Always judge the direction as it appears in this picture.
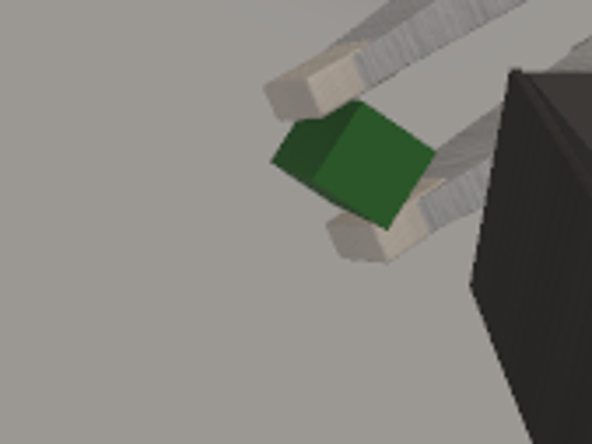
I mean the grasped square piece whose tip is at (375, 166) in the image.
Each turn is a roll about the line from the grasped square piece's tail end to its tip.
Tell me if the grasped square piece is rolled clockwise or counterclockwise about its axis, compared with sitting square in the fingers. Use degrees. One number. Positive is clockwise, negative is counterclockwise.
-31
